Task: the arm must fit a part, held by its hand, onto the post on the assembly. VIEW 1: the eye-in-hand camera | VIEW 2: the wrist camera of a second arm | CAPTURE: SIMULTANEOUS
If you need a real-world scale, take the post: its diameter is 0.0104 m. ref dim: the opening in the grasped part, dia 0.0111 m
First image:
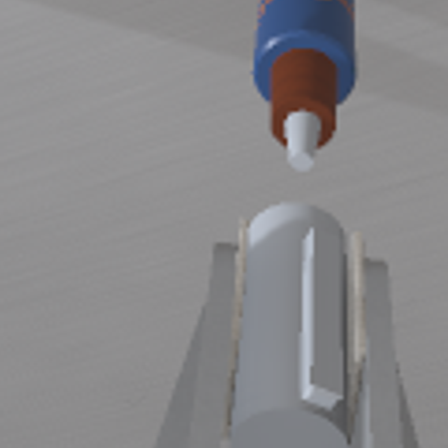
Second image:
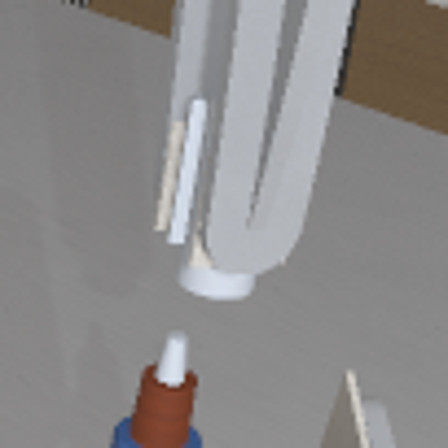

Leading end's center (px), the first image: (296, 239)
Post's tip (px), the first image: (301, 162)
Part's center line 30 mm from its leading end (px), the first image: (289, 431)
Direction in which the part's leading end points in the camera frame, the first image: [0.07, -0.46, 0.88]
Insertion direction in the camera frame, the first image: [0.07, -0.46, 0.88]
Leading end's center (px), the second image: (214, 282)
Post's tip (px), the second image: (177, 336)
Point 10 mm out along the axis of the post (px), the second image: (187, 283)
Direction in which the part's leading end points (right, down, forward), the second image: [-0.10, 0.96, 0.26]
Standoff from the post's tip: 10.0 mm
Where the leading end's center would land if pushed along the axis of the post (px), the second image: (204, 334)
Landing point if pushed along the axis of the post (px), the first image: (297, 188)

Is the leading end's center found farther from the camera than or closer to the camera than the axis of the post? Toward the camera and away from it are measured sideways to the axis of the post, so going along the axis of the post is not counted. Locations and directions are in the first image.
Farther

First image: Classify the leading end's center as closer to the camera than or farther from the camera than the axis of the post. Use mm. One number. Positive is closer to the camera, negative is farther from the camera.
-4.8

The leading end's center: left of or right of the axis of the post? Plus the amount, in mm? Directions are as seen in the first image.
Left, 0.4 mm

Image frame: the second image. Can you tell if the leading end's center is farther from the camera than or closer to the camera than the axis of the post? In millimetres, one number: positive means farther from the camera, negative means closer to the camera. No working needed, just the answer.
2.3

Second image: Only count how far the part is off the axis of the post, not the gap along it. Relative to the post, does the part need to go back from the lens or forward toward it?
Forward toward the lens, 2.3 mm.
